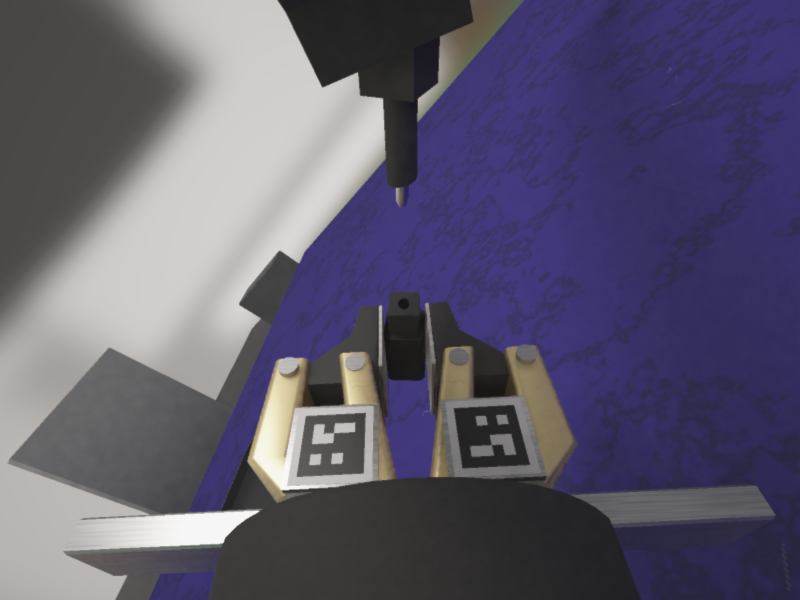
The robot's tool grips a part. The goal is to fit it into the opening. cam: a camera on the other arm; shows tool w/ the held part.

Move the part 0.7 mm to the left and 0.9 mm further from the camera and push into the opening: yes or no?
No. That move goes the wrong way. Tilt the part's back end 2° further from the camera, pivoting on its tip. Turn it 21° anticlockwise, as seen from its back end. Move the part 0.7 mm to the left and 0.9 mm nearer to the camera. Then push it straight in.

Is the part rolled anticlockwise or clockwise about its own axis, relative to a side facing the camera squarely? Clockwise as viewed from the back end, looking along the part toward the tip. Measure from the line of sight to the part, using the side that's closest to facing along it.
clockwise
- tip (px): (402, 204)
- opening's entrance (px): (404, 303)
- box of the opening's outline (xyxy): [398, 298, 409, 308]
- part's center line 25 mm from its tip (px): (400, 74)
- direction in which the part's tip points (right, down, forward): [0.02, 0.74, 0.68]
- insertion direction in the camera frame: [0.04, 0.76, 0.65]
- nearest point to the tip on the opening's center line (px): (399, 206)
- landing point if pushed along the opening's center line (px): (406, 300)
